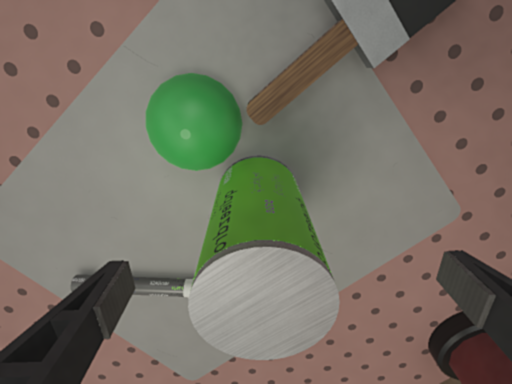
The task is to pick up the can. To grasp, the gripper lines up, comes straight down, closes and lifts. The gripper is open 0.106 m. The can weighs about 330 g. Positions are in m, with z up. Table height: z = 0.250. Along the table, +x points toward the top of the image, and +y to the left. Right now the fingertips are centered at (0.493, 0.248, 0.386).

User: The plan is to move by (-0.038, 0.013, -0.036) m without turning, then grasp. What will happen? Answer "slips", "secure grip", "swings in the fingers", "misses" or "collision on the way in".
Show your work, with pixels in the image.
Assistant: Open fingertips: (147, 286) and (353, 279)
Their height above the table: 0.100 m
Way in: clear.
The fingers overlap it by 0.022 m from their tips.
Width at the pads: 0.066 m
Once gripped, the pads press on it head-on.
Weight: about 330 g
Center of mass: (260, 233), 0.005 m horizontally from the middle of where it's gripped
The pads can hold that.
Answer: secure grip

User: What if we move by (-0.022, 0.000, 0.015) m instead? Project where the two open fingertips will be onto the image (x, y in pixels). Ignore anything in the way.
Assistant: (126, 358) and (449, 348)

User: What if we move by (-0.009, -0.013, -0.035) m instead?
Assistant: (192, 239) and (416, 232)
